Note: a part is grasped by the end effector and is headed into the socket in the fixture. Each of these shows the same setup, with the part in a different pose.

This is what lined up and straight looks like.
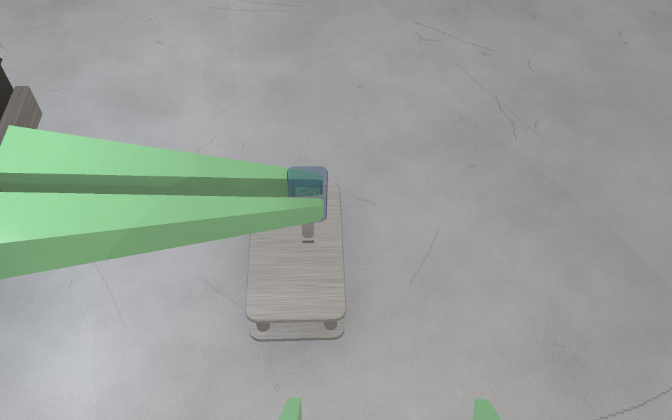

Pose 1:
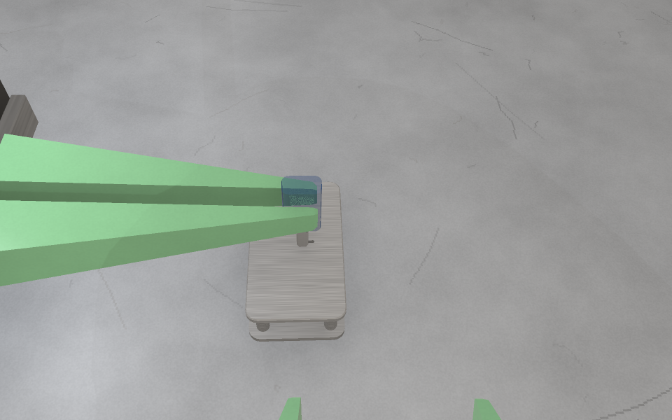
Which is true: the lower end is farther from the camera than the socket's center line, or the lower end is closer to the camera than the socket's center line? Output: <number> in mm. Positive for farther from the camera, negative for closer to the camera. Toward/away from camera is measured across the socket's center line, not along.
-2.2
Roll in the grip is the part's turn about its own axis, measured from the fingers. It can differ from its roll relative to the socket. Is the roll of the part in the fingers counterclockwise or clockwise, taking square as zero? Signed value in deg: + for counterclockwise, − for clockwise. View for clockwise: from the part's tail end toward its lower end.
0
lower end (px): (302, 246)
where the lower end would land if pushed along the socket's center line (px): (302, 246)
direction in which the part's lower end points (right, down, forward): [-0.04, 0.61, 0.79]
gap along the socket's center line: 0.2 mm

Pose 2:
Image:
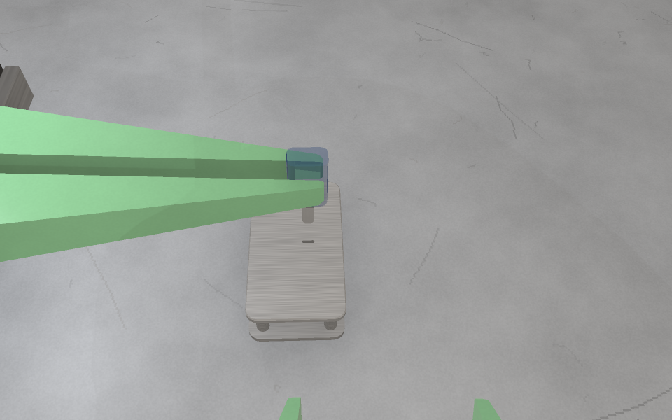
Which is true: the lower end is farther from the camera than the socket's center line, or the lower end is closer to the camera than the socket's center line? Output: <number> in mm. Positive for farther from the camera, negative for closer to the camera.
-0.1
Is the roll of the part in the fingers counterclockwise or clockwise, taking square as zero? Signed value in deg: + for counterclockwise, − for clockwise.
0
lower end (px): (308, 222)
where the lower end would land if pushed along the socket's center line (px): (308, 241)
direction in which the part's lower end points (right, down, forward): [-0.03, 0.60, 0.80]
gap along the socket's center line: 12.8 mm

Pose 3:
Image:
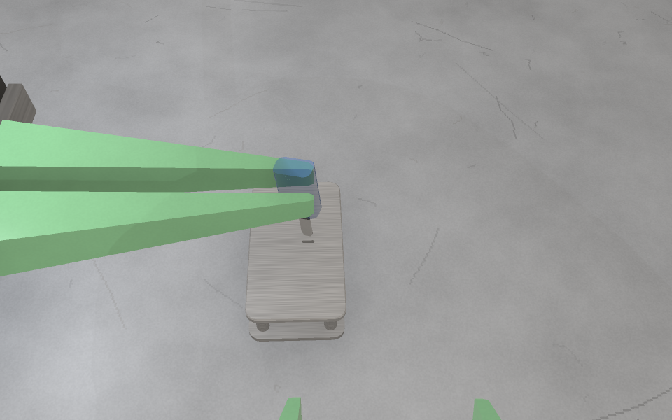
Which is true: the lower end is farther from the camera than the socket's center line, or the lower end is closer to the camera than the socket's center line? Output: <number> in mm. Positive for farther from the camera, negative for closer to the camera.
0.0
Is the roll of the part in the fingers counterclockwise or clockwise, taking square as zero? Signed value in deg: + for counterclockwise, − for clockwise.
-19
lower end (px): (307, 235)
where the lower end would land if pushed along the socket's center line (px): (308, 241)
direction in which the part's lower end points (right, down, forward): [0.10, 0.66, 0.74]
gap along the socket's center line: 4.5 mm

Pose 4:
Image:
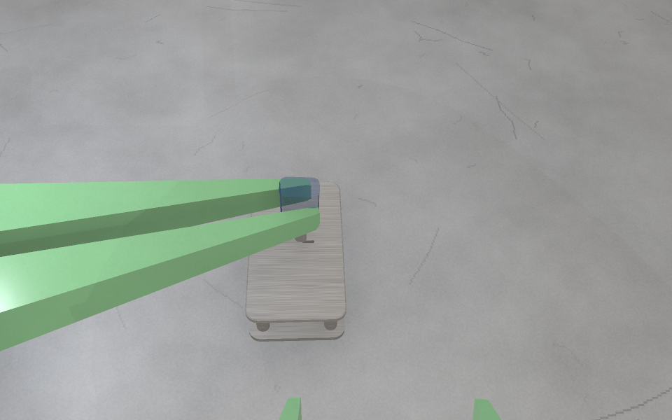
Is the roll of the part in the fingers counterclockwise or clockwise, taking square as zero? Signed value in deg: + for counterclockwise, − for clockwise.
-16
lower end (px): (300, 241)
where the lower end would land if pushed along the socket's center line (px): (300, 241)
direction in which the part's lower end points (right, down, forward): [-0.04, 0.55, 0.84]
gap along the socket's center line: 0.2 mm

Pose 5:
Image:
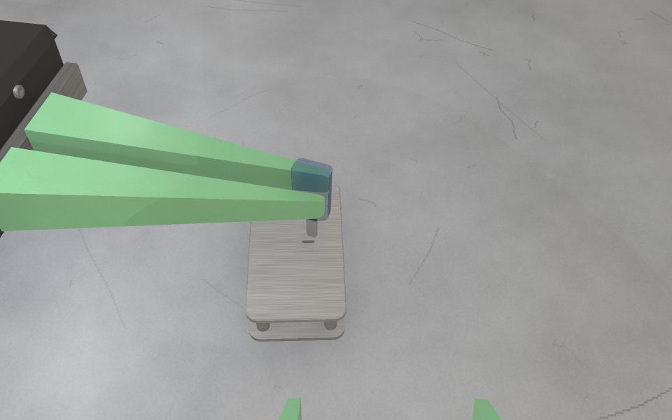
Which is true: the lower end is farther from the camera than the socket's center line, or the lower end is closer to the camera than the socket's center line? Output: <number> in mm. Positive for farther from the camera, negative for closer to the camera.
1.8
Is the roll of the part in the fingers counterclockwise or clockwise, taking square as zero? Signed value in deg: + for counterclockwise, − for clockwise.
-11
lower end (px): (311, 236)
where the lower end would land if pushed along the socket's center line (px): (311, 237)
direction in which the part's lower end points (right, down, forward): [-0.03, 0.66, 0.75]
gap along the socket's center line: 1.2 mm

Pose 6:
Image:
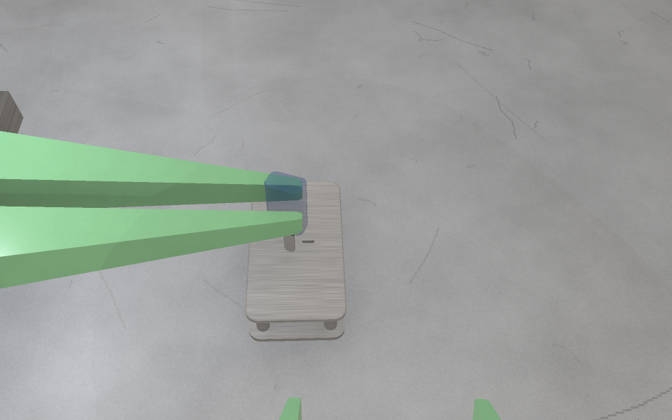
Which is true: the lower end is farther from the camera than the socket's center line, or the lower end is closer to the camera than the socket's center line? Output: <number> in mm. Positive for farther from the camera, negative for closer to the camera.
-4.2
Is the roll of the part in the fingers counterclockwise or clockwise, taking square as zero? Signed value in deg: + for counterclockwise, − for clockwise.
-21
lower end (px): (289, 250)
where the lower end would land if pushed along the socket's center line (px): (289, 251)
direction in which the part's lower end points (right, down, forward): [-0.01, 0.68, 0.73]
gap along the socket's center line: 0.2 mm

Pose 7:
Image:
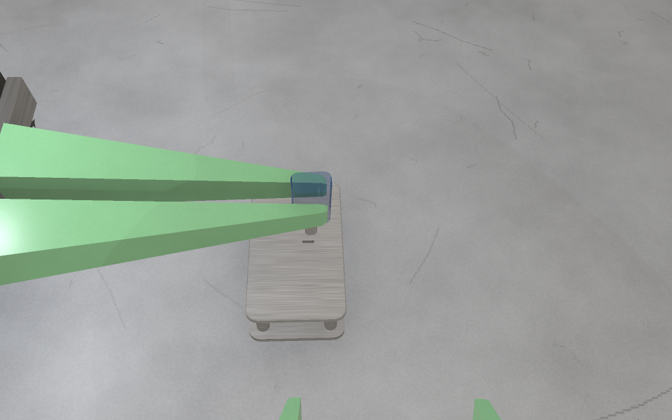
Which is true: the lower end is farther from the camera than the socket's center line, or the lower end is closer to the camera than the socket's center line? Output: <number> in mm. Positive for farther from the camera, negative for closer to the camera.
0.3
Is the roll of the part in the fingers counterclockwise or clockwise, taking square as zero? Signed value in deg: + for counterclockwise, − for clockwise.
3
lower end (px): (311, 234)
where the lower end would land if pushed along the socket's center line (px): (311, 241)
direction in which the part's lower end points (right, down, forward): [-0.04, 0.51, 0.86]
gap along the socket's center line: 4.6 mm
